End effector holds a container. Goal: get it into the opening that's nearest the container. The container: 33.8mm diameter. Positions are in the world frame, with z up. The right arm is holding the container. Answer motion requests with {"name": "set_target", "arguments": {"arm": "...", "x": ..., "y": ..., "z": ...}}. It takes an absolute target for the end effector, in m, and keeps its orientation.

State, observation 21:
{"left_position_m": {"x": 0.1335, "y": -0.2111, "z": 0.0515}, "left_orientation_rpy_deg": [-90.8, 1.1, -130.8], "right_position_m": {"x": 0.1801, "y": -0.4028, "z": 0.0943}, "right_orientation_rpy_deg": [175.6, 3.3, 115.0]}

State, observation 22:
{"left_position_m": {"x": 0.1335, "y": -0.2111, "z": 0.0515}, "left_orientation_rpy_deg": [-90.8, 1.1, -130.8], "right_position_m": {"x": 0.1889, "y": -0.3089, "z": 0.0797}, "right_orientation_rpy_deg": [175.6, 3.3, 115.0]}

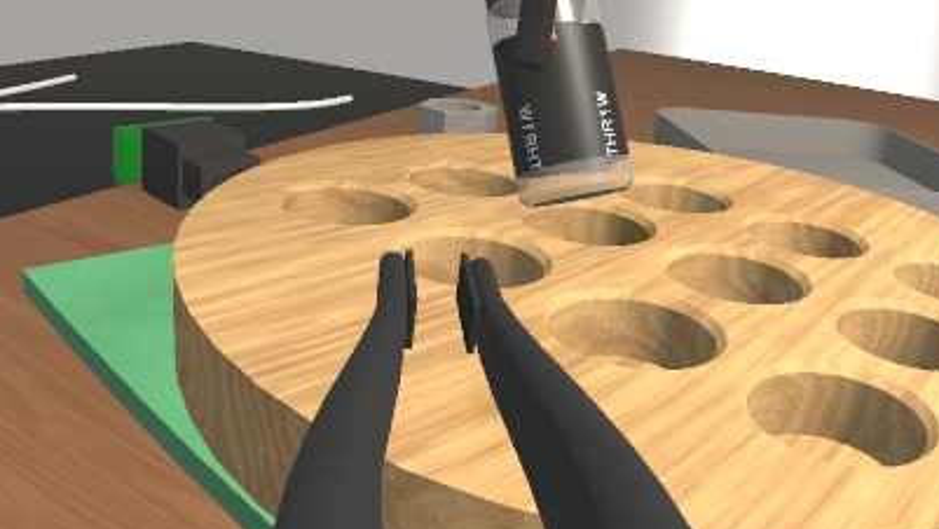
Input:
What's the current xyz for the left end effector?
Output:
{"x": 0.1335, "y": -0.2111, "z": 0.0515}
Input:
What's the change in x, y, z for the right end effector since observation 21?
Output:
{"x": 0.0088, "y": 0.0939, "z": -0.0146}
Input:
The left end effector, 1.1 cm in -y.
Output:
{"name": "set_target", "arguments": {"arm": "left", "x": 0.1335, "y": -0.2221, "z": 0.0515}}
